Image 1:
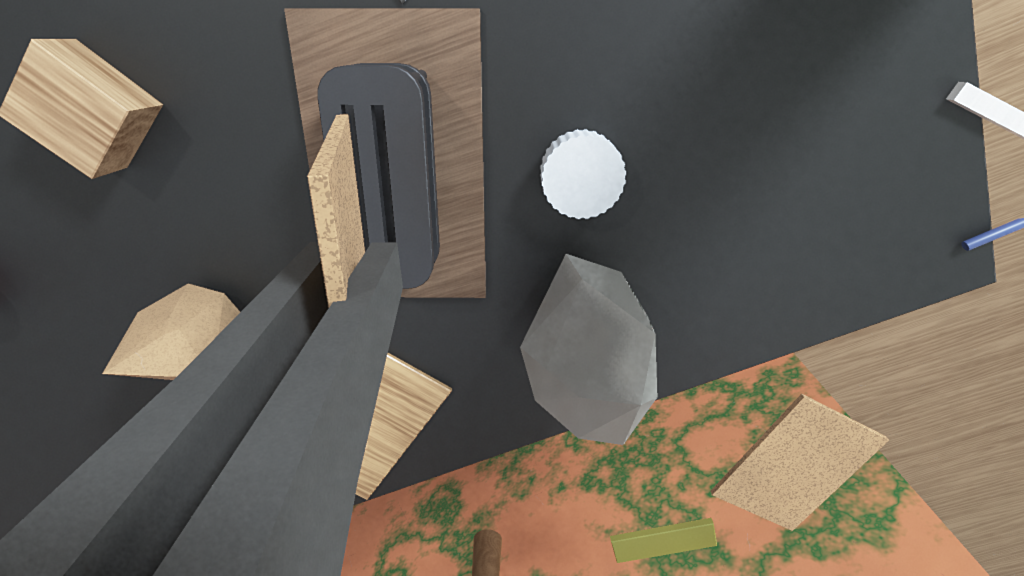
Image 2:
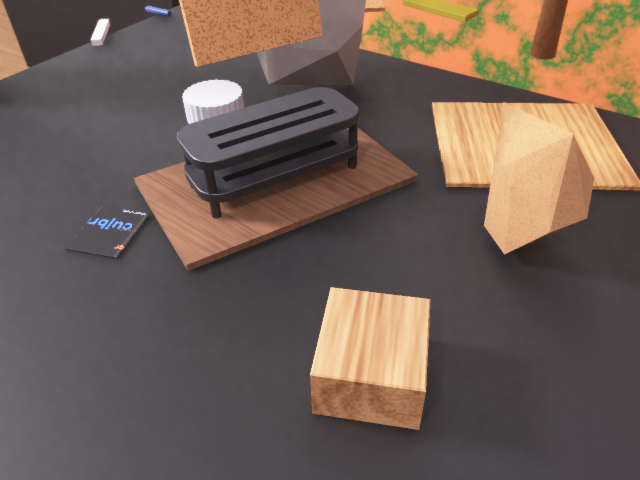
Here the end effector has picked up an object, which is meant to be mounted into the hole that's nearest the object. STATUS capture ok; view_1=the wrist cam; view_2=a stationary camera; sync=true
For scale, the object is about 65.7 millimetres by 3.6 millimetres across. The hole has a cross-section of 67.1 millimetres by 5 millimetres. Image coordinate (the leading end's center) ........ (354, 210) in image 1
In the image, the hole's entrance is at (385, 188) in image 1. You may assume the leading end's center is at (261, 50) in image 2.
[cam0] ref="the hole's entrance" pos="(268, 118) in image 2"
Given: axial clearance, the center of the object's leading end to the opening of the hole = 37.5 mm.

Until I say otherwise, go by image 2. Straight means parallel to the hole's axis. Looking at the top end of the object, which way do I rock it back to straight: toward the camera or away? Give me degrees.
Toward the camera, 13°
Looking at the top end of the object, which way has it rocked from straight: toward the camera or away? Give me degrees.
Away from the camera, 13°
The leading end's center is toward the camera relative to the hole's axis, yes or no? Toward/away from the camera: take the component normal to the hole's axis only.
yes
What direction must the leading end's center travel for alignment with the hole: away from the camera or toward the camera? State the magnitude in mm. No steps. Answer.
2.7 mm away
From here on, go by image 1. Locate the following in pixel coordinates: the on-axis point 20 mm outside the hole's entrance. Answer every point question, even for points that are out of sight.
(373, 201)
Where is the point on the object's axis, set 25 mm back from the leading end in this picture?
(352, 233)
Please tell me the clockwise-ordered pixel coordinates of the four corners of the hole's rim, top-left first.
(370, 104), (383, 104), (398, 262), (386, 262)
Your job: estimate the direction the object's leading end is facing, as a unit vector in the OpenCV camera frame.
[-0.23, -0.42, 0.88]
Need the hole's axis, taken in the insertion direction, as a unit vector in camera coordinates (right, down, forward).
[0.01, -0.42, 0.91]
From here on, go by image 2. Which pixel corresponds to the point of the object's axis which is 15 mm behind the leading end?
(255, 17)
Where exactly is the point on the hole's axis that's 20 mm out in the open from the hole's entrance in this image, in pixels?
(265, 82)
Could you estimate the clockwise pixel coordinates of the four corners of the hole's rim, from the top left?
(207, 134), (321, 99), (326, 103), (210, 138)
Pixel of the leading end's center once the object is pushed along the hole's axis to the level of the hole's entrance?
(268, 120)
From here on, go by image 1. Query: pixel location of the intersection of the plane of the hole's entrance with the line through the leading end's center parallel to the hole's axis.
(379, 185)
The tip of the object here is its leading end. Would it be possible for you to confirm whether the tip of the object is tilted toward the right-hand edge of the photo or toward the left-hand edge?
It is tilted toward the left-hand edge.
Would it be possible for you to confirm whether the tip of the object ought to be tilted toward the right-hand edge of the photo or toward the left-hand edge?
It ought to be tilted toward the right-hand edge.
